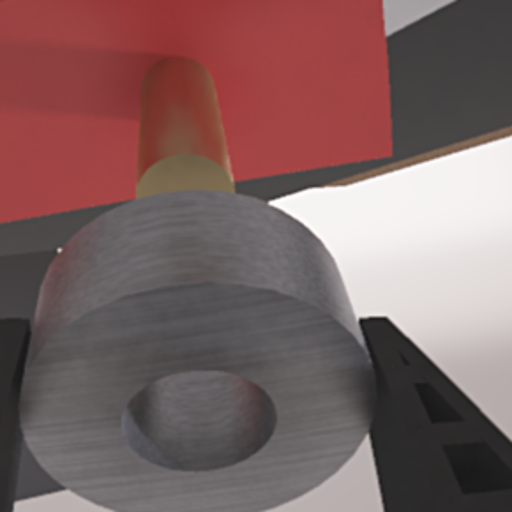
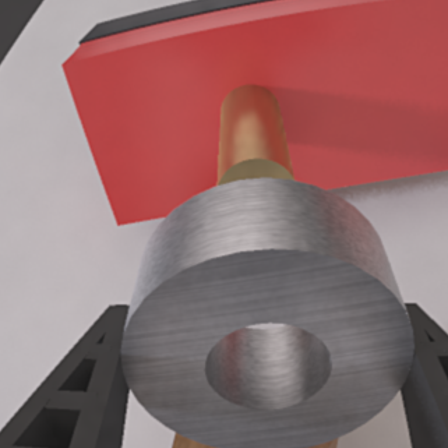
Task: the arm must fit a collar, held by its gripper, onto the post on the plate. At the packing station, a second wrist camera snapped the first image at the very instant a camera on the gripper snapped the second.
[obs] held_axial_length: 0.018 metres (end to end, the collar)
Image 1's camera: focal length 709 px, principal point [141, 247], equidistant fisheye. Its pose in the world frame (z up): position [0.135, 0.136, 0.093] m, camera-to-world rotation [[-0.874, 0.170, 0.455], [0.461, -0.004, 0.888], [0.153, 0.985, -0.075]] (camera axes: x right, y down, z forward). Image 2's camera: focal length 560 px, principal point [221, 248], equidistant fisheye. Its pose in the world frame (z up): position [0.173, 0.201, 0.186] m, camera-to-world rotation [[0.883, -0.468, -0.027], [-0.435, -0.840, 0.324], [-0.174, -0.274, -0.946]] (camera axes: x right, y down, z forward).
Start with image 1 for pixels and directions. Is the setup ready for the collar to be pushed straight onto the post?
Yes. It's lined up and straight, so push it straight on.

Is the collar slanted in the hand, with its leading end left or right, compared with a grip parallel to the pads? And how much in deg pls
0°
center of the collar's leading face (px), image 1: [192, 323]
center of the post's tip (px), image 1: [185, 198]
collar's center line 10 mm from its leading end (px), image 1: [196, 376]
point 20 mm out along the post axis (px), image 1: [190, 268]
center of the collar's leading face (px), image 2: [264, 289]
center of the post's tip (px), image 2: [256, 194]
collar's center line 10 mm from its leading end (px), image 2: [266, 331]
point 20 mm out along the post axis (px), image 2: [260, 248]
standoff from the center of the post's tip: 32 mm
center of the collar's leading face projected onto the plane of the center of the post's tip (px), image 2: [257, 193]
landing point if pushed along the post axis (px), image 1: [184, 199]
